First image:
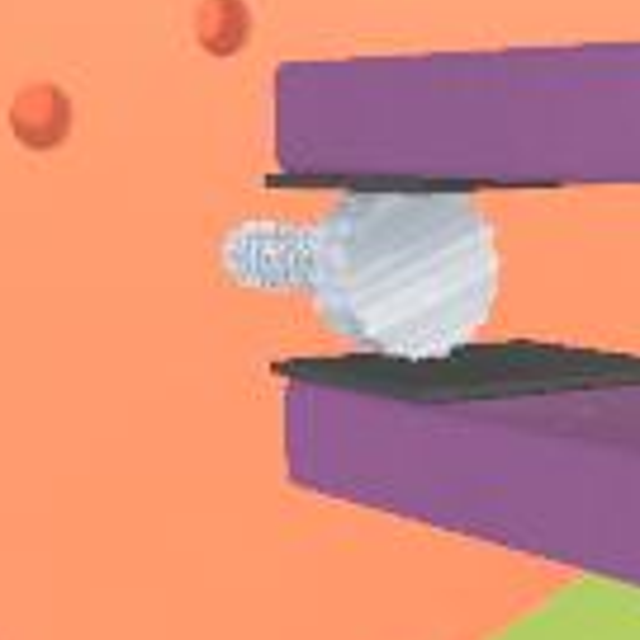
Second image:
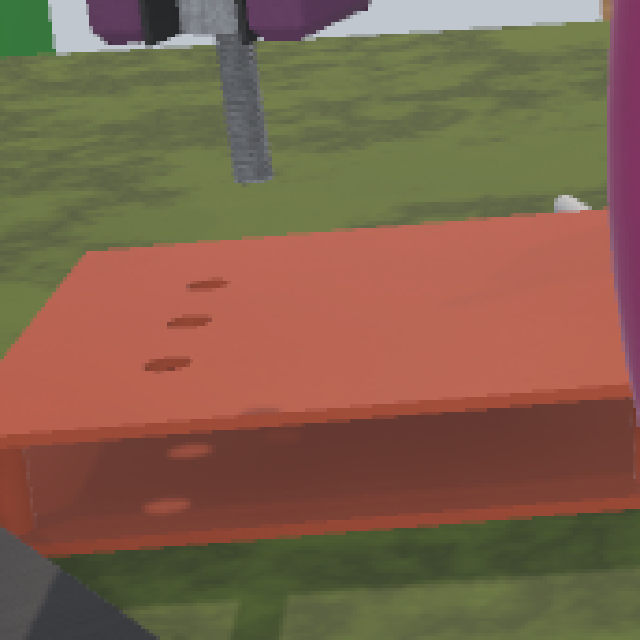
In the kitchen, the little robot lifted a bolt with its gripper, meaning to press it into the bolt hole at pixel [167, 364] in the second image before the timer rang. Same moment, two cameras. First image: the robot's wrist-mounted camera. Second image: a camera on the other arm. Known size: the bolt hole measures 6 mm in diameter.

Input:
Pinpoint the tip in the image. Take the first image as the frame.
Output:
(250, 254)

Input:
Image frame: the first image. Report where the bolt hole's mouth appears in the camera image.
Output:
(42, 116)

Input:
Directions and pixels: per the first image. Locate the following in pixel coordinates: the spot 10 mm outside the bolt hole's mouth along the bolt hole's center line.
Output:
(98, 114)

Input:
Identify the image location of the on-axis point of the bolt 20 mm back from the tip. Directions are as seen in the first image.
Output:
(394, 267)

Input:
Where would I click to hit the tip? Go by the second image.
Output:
(253, 179)

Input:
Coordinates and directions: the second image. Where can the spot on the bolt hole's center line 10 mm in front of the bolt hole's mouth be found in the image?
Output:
(157, 284)

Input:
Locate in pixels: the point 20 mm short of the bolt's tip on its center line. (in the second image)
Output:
(230, 14)

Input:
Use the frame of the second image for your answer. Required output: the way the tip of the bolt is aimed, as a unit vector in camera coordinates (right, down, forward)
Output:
[0.10, 0.95, 0.29]

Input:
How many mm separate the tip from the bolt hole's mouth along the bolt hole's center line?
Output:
21.5 mm

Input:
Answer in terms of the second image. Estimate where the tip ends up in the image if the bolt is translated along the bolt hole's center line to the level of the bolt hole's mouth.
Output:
(273, 351)

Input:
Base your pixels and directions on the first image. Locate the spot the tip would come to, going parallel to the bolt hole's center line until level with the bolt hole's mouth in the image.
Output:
(115, 244)

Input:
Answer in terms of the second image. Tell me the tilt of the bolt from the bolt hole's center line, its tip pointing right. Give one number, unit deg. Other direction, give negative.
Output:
2

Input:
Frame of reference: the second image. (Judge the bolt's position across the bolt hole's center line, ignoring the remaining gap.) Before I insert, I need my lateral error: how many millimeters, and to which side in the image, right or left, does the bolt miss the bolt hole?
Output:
12.9 mm, right

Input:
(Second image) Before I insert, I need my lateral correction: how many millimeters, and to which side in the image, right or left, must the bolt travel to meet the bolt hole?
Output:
12.9 mm, left

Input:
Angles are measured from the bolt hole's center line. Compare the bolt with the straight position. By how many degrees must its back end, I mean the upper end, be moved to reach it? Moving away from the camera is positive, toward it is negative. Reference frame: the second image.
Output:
+3°

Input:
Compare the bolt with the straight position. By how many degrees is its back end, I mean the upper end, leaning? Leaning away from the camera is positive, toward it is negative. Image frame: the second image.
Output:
-3°
